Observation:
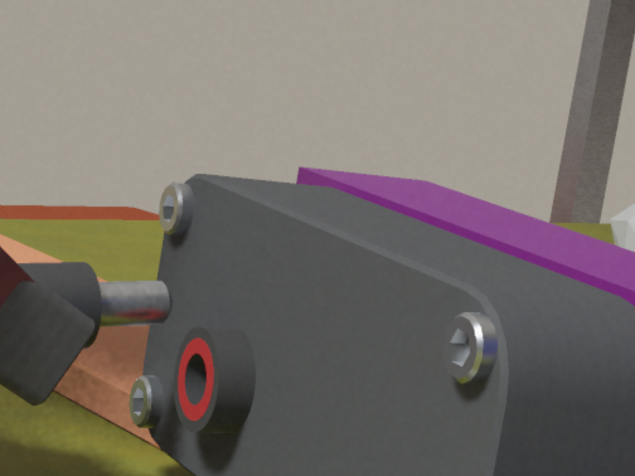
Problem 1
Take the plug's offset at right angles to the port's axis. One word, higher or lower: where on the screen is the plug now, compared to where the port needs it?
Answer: higher
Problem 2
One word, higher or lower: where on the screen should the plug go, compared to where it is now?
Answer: lower
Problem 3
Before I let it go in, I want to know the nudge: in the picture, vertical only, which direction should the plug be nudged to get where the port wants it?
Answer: Down
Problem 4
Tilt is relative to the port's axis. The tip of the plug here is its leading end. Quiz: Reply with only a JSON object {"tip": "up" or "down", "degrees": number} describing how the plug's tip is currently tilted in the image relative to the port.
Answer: {"tip": "up", "degrees": 5}
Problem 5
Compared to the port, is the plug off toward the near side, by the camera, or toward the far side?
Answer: Toward the far side, 8 mm.
